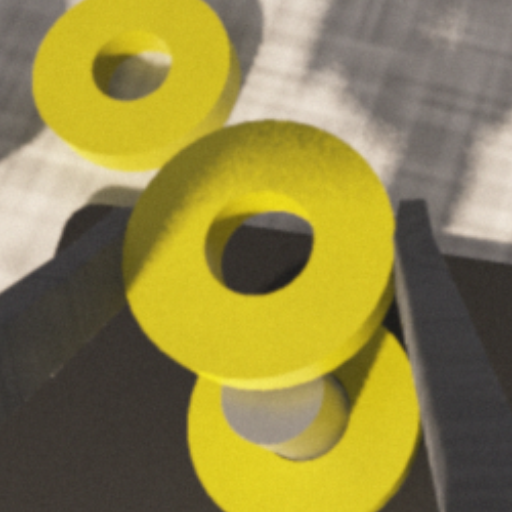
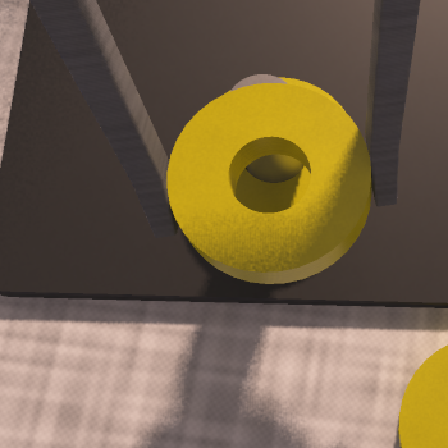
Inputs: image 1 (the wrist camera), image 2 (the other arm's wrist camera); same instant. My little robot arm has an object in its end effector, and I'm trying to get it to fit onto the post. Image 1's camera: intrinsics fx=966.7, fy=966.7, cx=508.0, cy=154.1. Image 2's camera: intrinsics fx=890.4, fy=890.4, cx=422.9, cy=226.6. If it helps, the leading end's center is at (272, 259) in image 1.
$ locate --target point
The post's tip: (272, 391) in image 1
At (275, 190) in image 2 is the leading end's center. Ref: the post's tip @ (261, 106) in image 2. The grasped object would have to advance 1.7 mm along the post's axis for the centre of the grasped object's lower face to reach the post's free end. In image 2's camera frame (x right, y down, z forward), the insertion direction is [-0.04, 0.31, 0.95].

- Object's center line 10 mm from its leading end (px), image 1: (260, 244)
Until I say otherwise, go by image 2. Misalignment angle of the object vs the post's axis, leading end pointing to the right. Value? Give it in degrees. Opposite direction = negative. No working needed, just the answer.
0.0
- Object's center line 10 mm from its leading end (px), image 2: (270, 176)
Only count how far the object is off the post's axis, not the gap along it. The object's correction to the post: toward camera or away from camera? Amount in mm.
Away from camera, 24.5 mm.
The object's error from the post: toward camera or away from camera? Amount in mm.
Toward camera, 24.5 mm.
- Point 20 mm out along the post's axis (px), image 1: (245, 373)
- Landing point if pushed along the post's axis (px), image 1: (274, 262)
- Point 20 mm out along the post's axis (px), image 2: (250, 70)
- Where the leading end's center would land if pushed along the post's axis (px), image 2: (275, 192)
